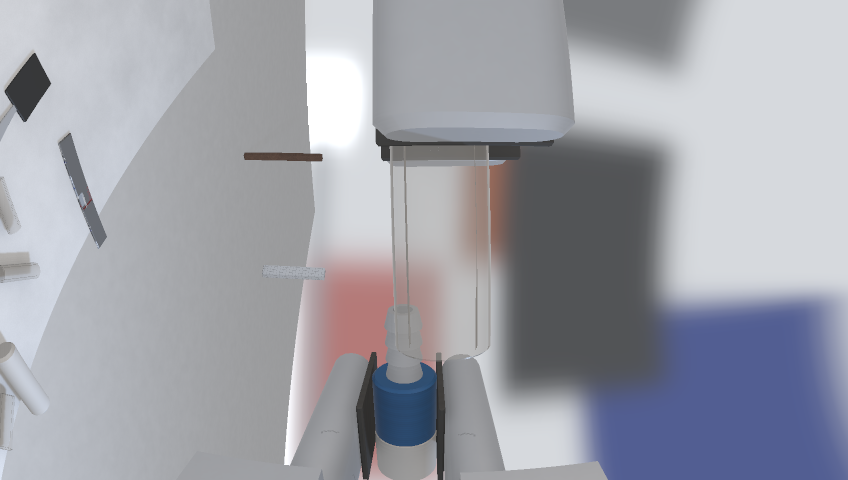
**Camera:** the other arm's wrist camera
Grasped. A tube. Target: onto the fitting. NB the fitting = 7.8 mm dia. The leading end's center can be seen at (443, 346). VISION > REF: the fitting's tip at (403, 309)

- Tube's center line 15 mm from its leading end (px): (440, 221)
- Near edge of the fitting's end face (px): (402, 315)
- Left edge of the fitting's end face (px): (387, 309)
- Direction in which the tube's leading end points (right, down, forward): [0.02, 1.00, 0.08]
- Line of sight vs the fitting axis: 67.7°
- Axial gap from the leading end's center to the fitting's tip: 8.5 mm
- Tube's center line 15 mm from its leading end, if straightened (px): (445, 223)
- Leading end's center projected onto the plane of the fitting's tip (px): (441, 403)
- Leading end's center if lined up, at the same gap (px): (402, 269)
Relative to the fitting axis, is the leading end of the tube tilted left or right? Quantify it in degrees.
1.3° right
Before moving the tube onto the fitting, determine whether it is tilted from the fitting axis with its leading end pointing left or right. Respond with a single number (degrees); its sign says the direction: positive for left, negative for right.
-1.3
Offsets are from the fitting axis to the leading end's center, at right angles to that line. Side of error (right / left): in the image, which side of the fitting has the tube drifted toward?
Right
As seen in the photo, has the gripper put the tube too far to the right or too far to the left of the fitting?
It has put it too far to the right.
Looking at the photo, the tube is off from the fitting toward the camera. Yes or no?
Yes
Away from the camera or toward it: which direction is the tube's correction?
Away from the camera.
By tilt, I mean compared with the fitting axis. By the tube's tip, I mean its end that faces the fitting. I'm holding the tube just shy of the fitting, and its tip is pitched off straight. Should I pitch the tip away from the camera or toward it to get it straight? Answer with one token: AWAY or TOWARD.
AWAY
